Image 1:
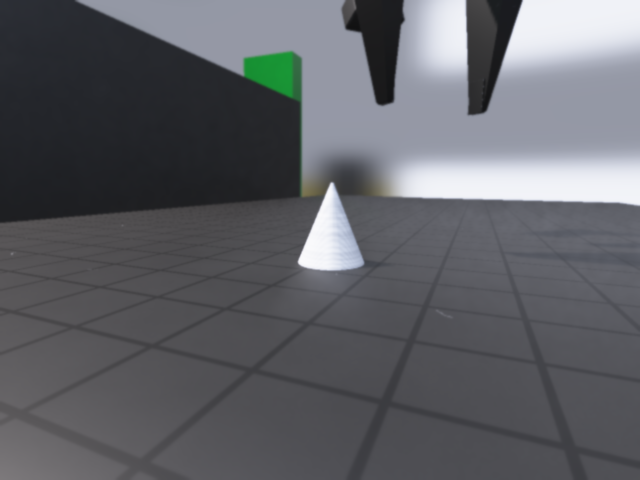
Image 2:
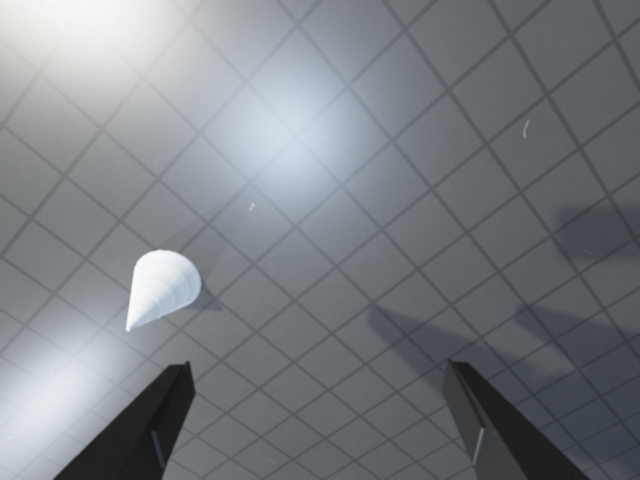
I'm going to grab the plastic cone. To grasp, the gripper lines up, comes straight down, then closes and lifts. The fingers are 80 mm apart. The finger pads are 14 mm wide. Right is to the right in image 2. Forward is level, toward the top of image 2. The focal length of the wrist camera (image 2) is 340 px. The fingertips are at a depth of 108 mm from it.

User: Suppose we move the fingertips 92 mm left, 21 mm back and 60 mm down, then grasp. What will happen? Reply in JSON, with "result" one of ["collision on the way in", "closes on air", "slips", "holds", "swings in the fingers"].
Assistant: {"result": "holds"}

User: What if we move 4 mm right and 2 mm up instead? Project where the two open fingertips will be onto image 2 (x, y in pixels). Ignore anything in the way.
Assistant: [204, 380] and [458, 378]

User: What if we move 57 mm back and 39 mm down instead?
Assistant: [236, 407] and [400, 405]
